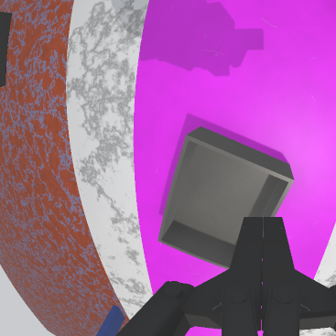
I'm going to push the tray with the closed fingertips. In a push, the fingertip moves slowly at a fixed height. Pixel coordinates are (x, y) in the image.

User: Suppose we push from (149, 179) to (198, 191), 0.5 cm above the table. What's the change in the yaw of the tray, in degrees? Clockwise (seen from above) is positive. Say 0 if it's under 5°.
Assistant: 0
